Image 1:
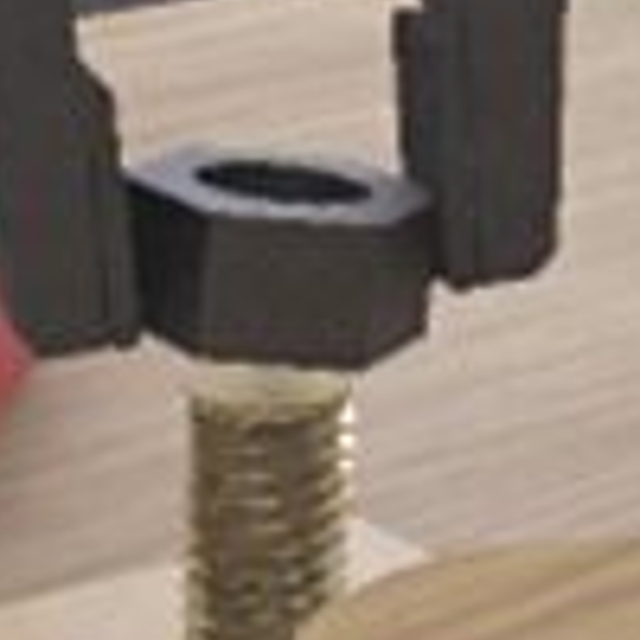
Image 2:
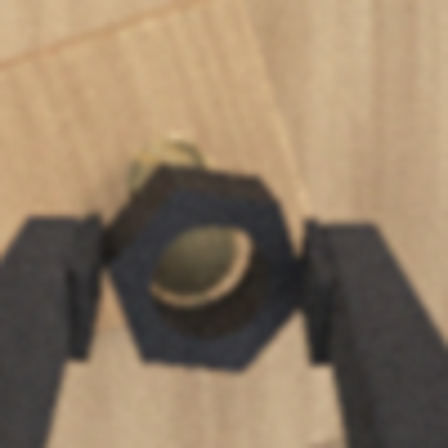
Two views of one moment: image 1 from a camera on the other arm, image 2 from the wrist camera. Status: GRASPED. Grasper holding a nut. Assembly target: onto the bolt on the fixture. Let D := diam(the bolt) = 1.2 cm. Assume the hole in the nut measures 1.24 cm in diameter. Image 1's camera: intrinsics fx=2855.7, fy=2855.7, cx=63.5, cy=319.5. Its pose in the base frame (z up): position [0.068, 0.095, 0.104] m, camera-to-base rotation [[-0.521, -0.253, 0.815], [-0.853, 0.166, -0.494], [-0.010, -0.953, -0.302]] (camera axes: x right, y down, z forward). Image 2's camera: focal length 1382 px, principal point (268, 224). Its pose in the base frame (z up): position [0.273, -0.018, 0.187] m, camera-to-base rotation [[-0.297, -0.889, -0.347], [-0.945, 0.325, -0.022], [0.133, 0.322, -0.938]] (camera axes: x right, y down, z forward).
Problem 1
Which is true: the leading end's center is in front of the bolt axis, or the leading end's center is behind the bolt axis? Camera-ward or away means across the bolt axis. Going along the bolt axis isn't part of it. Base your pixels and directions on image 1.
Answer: behind
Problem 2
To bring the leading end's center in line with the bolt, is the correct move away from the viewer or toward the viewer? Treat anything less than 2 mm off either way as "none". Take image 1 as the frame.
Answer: none
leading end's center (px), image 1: (265, 327)
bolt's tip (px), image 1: (266, 381)
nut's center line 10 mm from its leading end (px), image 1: (281, 185)
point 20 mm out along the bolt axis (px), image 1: (269, 94)
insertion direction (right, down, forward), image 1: [0.01, 0.95, 0.30]
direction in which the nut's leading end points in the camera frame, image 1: [-0.09, 0.96, 0.28]
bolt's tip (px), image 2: (187, 252)
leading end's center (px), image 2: (192, 251)
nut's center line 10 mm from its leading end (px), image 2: (210, 283)
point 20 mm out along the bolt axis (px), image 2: (203, 321)
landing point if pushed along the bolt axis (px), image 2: (190, 240)
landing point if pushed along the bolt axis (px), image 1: (265, 375)
